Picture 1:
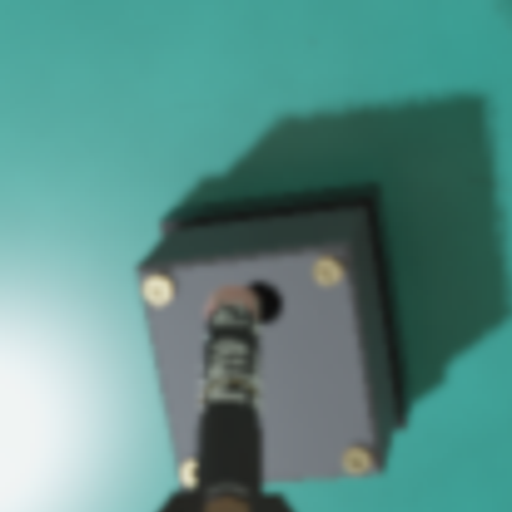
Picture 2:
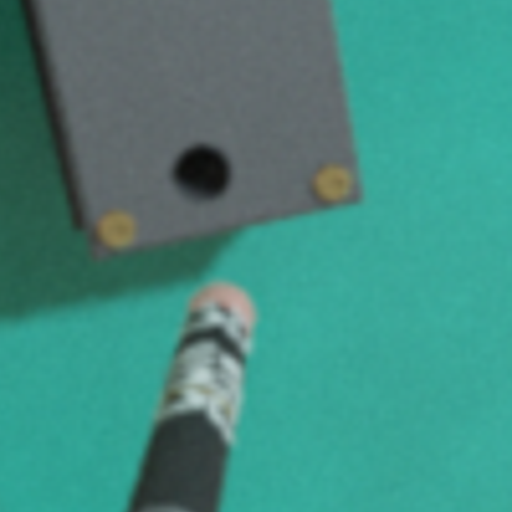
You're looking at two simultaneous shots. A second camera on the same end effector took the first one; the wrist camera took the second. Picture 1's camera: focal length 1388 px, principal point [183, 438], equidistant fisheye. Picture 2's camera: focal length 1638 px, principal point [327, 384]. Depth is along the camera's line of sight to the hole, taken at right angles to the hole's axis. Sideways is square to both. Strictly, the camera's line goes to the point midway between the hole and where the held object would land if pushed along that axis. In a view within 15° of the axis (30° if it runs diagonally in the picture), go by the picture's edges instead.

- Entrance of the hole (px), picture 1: [260, 303]
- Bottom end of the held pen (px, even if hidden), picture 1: [233, 307]
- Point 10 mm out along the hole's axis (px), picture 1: [252, 317]
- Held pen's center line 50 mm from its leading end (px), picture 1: [230, 408]
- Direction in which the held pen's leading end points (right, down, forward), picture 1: [0.04, -0.42, 0.91]
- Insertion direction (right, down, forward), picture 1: [0.23, -0.40, 0.89]
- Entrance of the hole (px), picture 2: [201, 173]
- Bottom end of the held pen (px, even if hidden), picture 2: [220, 314]
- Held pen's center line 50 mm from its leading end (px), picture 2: [193, 426]
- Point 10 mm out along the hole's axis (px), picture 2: [208, 186]
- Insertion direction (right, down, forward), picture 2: [-0.18, -0.33, 0.93]
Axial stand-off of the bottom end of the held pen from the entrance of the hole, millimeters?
Can't tell exactly from this far: about 14 to 46 mm. A closer look would settle it.
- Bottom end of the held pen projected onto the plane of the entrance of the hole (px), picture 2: [190, 245]
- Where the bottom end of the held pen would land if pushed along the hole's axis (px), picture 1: [270, 249]
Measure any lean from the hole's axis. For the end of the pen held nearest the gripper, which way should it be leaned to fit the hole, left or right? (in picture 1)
left
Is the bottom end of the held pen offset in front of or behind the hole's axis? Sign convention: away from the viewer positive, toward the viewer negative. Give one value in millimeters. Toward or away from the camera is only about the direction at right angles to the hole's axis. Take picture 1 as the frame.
-12.2
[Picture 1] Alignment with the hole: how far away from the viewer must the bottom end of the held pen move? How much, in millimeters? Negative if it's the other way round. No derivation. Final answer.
12.2
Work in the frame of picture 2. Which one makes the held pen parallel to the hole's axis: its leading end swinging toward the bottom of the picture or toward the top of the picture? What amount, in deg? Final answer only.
Up, 1°
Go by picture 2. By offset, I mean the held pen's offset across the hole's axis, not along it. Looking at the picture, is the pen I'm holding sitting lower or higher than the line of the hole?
lower
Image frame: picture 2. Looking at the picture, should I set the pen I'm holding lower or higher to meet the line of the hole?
higher
